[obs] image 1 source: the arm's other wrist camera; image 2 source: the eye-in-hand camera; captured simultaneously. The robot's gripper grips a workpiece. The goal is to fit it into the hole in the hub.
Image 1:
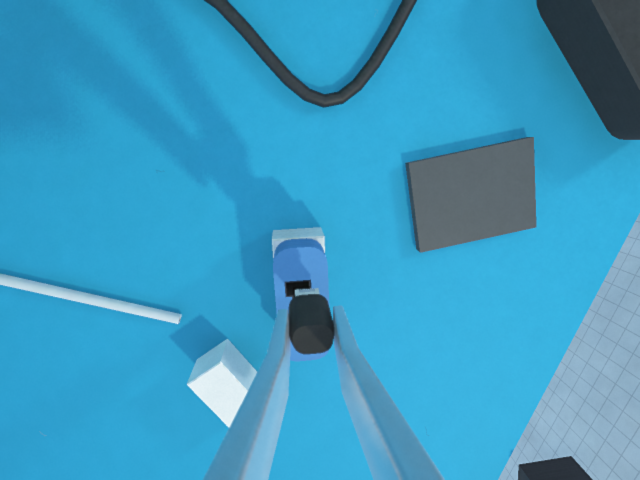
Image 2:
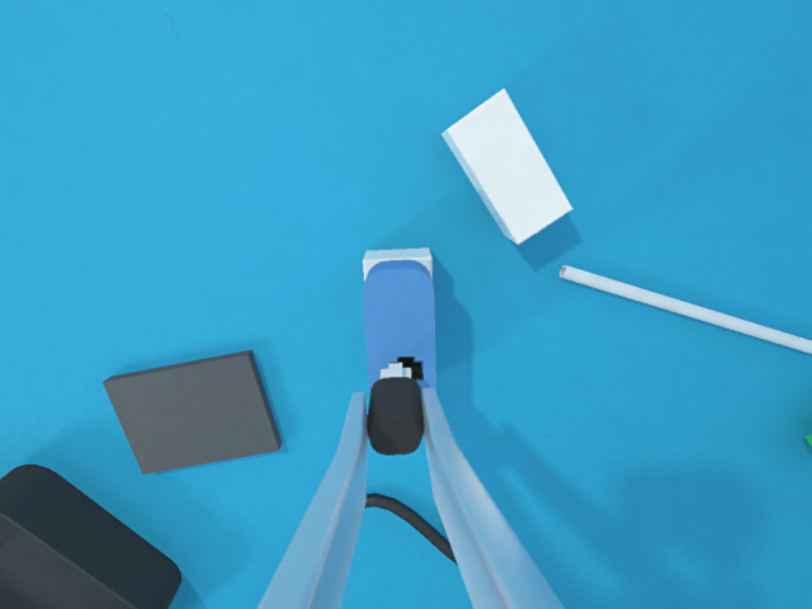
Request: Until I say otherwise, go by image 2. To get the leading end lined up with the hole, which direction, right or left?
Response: Right
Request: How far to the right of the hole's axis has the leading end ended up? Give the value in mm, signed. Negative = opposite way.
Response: -4
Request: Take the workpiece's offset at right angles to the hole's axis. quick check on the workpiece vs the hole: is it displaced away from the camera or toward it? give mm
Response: toward the camera, 1 mm
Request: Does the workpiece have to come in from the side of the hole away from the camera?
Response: No
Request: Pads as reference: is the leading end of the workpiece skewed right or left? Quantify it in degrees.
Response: 2° right
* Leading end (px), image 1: (307, 294)
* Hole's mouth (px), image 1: (298, 288)
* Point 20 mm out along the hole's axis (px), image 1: (299, 305)
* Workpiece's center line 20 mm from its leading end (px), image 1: (309, 313)
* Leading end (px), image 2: (396, 375)
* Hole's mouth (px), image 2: (406, 371)
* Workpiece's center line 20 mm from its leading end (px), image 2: (395, 401)
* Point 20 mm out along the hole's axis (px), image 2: (407, 395)
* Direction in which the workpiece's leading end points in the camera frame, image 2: [0.00, -0.30, 0.95]
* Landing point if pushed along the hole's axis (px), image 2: (396, 369)
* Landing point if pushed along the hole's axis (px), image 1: (306, 290)
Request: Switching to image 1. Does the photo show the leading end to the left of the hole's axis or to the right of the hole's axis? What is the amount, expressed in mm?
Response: 4 mm right
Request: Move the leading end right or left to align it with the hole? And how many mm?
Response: 4 mm left
